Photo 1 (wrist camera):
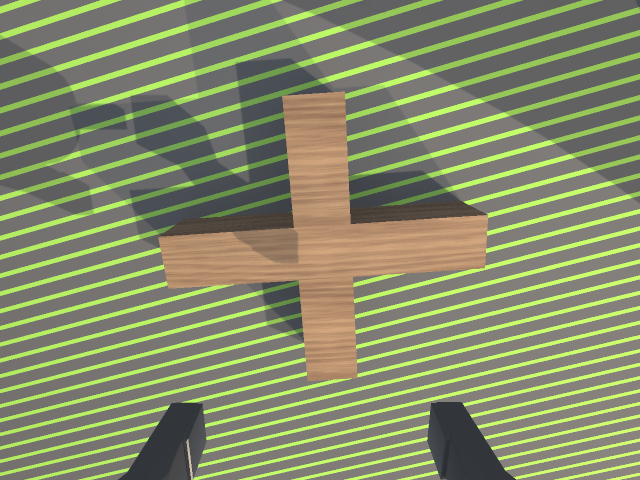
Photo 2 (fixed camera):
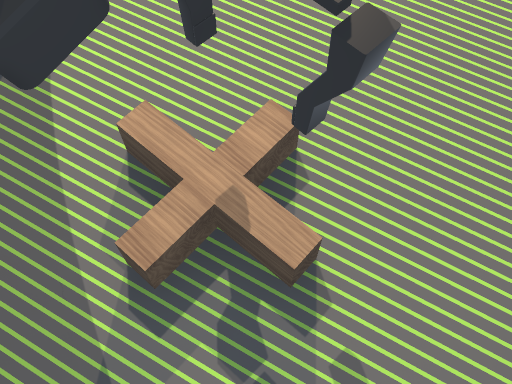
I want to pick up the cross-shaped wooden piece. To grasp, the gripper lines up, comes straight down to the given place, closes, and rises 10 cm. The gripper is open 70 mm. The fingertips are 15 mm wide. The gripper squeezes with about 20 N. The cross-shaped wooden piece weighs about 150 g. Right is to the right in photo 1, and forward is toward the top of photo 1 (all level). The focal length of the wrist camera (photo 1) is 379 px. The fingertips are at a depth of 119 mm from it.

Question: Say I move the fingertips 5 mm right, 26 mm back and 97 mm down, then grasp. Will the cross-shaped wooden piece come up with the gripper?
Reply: Yes

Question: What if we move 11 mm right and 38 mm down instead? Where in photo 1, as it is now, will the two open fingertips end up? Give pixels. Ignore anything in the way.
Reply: (259, 353) and (430, 352)

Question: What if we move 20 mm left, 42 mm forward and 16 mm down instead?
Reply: (146, 277) and (364, 278)

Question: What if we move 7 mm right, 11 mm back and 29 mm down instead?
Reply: (246, 390) and (423, 389)

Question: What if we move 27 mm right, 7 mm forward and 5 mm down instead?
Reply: (292, 391) and (510, 391)

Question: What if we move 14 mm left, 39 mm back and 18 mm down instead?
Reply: (191, 468) and (371, 467)

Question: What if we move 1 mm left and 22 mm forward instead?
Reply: (196, 362) and (432, 362)

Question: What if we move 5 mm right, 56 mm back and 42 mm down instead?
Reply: (253, 453) and (405, 452)
